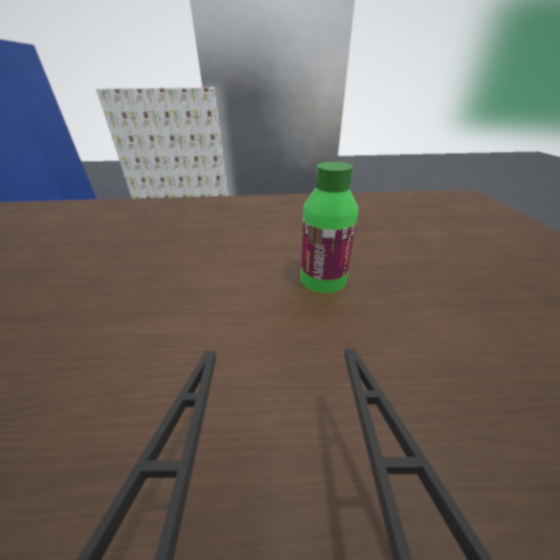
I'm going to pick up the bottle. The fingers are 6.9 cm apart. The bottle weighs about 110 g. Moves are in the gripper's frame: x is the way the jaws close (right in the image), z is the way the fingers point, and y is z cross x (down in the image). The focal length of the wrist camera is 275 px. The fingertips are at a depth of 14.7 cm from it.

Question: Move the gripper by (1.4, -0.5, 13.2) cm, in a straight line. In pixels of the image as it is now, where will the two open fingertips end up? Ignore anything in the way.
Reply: (256, 234) and (332, 233)

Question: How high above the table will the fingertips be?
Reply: 5.3 cm

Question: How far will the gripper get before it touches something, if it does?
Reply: About 11.2 cm
